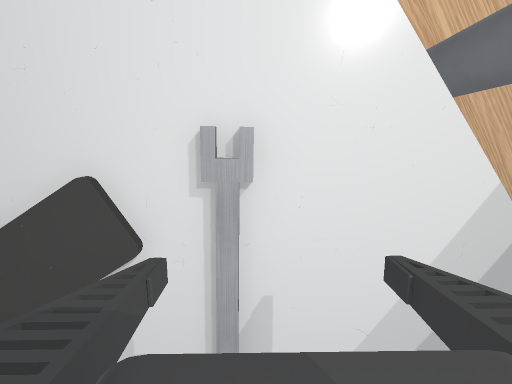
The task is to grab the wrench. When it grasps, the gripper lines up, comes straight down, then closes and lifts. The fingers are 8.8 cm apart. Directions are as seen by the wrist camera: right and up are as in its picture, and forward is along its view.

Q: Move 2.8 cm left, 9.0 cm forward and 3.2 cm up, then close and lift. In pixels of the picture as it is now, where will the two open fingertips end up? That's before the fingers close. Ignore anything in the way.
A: [168, 191] and [288, 191]

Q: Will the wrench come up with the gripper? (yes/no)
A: yes

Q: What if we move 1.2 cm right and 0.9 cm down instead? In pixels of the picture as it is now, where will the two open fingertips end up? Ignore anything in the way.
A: [196, 292] and [412, 290]

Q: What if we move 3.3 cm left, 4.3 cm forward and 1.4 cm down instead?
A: [133, 273] and [290, 271]

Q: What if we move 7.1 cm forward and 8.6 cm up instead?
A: [202, 110] and [334, 110]

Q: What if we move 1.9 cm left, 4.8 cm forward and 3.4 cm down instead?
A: [161, 305] and [312, 304]

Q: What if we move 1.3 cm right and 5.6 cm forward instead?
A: [218, 243] and [362, 242]

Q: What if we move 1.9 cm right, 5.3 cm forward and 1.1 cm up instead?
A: [227, 225] and [374, 224]

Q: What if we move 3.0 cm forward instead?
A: [186, 253] and [357, 252]
